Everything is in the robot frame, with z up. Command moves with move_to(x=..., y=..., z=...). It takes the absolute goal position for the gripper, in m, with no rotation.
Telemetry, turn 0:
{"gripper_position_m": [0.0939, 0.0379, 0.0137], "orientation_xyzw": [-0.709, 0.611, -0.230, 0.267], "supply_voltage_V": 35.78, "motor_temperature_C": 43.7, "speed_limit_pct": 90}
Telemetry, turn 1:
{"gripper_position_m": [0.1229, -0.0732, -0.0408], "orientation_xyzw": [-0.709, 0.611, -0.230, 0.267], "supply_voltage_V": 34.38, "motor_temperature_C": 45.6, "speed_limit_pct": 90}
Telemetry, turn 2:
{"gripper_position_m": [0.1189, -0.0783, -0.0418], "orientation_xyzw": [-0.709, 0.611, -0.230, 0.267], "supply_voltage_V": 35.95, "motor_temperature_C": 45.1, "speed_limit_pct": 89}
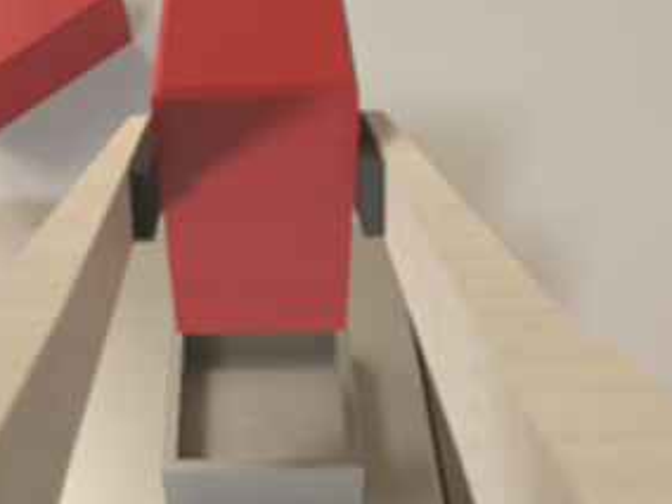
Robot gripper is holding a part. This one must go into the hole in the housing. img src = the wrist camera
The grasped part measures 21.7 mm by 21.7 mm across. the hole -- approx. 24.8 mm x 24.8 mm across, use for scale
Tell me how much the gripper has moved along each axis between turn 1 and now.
[-0.0040, -0.0051, -0.0010]
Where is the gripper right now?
[0.1189, -0.0783, -0.0418]
